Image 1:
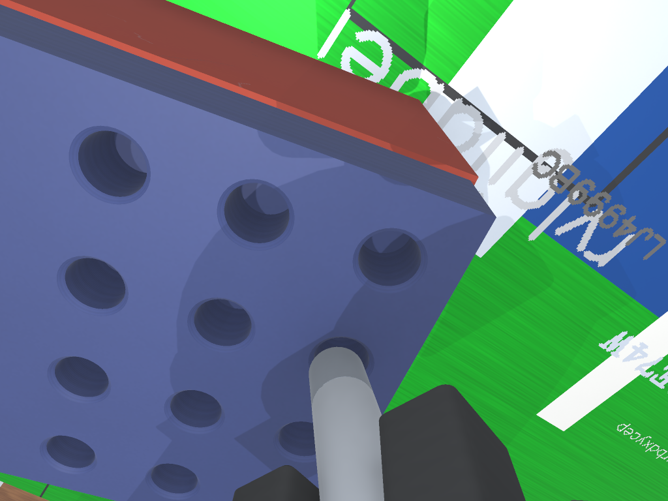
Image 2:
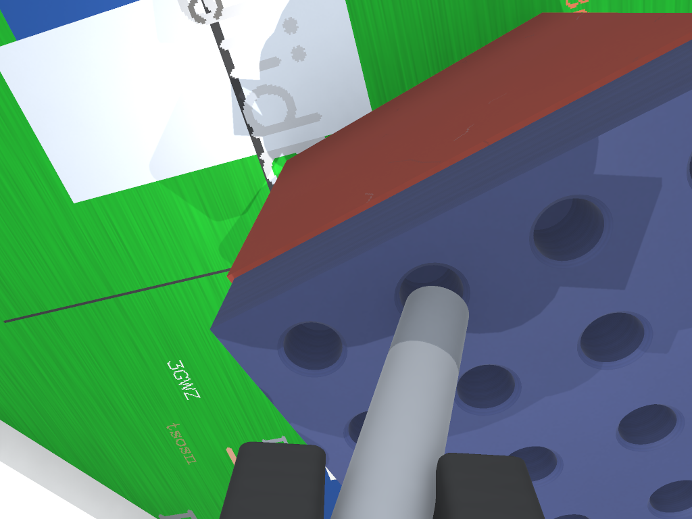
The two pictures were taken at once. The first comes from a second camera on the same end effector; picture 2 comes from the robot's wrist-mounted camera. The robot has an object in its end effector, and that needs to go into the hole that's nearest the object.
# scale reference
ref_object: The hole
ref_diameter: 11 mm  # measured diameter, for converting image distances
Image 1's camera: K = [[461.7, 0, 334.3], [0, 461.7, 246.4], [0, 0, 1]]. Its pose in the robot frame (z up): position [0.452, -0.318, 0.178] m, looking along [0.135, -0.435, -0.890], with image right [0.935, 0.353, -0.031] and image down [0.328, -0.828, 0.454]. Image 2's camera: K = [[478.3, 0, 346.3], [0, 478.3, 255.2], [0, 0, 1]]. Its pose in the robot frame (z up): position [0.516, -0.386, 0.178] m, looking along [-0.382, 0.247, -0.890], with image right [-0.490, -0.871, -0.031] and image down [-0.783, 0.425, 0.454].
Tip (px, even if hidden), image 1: (336, 372)
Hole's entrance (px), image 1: (341, 362)
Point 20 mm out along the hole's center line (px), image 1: (338, 449)
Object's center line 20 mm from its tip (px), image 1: (349, 431)
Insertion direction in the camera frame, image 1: [0.03, -0.45, 0.89]
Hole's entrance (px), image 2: (432, 296)
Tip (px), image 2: (436, 309)
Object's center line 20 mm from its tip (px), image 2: (411, 405)
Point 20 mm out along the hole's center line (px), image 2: (451, 375)
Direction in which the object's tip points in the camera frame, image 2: [0.31, -0.56, 0.77]
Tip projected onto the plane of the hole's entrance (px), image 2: (434, 299)
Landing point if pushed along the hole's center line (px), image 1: (336, 361)
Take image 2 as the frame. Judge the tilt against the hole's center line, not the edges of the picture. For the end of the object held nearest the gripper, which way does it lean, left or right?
left
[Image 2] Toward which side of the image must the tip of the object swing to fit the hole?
Left
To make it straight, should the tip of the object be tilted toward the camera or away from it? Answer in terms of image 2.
The tip should be tilted 4° away from the camera.
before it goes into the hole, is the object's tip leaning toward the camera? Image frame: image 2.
yes
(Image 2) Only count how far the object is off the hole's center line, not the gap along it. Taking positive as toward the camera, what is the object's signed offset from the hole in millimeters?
-1 mm
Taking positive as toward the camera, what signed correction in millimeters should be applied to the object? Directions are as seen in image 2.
+1 mm
